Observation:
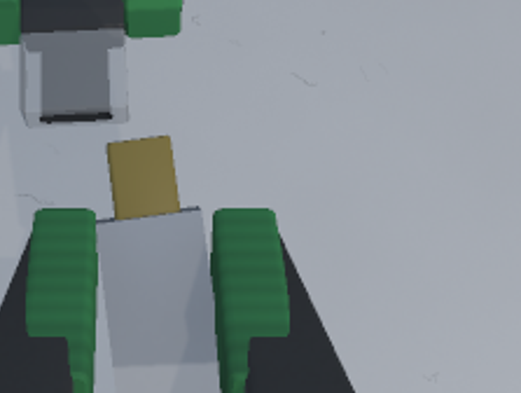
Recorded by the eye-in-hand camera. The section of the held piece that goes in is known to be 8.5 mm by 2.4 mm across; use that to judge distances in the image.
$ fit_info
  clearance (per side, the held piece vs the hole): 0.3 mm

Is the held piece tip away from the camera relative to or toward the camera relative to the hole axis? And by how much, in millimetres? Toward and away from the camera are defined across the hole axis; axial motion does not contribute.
away, 1 mm

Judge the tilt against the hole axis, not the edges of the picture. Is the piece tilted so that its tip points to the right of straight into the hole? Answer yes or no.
no

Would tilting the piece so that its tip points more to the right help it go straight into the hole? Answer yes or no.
yes

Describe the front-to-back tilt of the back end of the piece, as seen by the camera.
Leaning away from the camera

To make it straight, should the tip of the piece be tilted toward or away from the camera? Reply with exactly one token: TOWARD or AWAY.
AWAY

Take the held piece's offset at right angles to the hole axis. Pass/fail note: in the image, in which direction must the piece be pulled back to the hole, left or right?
Left
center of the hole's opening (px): (76, 118)
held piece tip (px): (137, 139)
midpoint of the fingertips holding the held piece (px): (154, 239)
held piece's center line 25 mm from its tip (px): (164, 340)
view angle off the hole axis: 73 degrees
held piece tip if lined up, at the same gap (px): (76, 140)
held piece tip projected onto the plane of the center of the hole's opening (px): (136, 117)
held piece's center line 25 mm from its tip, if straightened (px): (149, 347)
